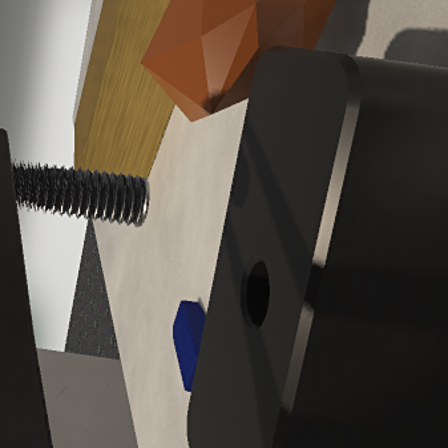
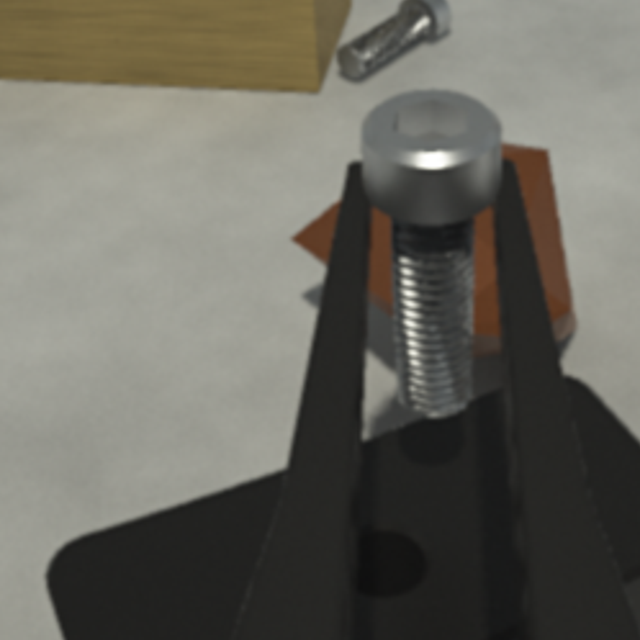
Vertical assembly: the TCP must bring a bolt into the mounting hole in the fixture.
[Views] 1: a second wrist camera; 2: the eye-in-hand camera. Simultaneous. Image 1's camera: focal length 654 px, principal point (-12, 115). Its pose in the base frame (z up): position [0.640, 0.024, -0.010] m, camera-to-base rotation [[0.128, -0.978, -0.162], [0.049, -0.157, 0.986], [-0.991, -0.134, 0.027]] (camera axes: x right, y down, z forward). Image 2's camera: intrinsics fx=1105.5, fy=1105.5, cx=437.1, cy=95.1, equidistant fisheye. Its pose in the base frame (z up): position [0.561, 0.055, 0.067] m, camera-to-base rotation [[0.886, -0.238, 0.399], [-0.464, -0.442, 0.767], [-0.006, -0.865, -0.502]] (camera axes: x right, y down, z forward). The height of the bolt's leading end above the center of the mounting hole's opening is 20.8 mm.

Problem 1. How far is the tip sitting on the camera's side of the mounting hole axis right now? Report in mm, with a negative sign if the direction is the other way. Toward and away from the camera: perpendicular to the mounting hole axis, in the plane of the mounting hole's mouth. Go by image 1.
-3.4
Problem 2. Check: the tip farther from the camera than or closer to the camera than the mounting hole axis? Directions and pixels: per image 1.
Farther
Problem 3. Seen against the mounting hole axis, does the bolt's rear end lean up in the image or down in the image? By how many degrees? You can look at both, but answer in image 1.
0°
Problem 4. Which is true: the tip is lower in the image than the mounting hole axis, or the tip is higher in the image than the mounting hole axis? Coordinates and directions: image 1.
Higher
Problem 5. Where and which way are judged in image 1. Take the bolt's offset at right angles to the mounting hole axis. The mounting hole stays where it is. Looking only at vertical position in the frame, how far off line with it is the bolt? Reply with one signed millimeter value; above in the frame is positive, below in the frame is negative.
+13.6 mm
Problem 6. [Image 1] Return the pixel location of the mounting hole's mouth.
(254, 292)
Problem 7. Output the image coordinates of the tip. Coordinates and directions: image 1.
(143, 201)
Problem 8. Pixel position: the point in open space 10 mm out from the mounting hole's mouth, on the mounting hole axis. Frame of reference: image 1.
(199, 284)
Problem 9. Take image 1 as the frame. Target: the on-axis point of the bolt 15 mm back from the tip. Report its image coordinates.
(65, 191)
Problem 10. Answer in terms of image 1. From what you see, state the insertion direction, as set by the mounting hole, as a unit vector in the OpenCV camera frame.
[0.99, 0.13, -0.03]
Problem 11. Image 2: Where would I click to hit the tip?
(434, 392)
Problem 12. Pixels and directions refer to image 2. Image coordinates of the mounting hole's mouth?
(383, 559)
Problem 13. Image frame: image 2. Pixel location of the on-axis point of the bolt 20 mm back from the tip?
(432, 276)
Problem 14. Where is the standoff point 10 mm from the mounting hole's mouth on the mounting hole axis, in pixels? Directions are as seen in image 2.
(380, 515)
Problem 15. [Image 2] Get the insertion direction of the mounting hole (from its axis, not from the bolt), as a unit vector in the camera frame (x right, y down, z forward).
[0.01, 0.86, 0.50]
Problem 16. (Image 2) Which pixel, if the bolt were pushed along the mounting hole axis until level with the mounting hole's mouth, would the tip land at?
(435, 492)
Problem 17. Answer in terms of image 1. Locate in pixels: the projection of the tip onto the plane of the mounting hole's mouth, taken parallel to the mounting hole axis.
(252, 217)
